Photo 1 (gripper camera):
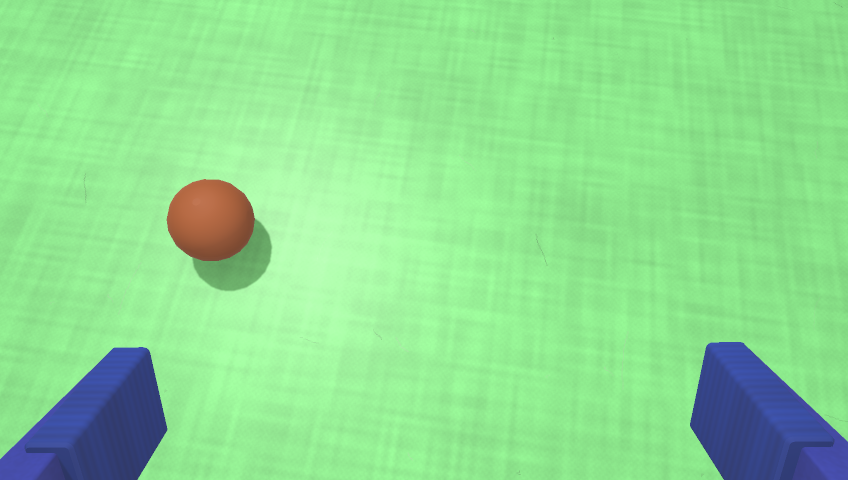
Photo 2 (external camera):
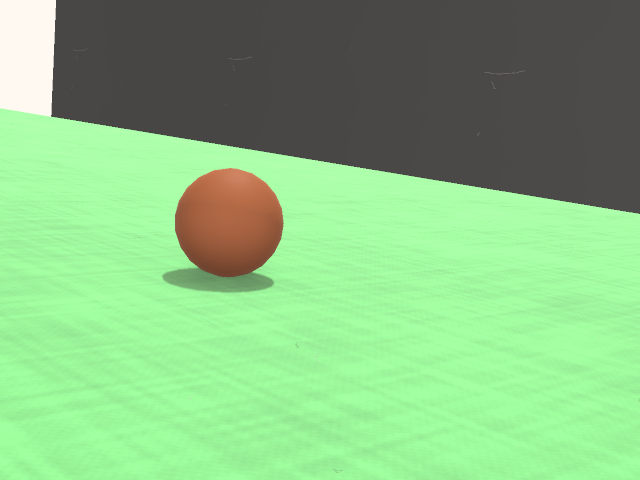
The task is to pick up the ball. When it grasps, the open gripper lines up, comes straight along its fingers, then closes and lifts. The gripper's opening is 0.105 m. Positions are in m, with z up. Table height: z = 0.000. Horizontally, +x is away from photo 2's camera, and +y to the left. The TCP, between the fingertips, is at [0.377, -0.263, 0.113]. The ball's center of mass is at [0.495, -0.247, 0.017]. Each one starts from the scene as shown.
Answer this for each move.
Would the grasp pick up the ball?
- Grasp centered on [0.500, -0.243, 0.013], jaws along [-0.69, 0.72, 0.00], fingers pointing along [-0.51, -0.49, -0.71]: Yes.
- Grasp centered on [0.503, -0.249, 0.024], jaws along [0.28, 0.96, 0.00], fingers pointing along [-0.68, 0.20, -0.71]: No.
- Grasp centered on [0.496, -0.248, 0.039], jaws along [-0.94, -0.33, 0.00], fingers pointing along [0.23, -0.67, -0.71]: No.
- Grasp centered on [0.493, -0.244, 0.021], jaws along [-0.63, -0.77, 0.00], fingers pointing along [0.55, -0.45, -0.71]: Yes.
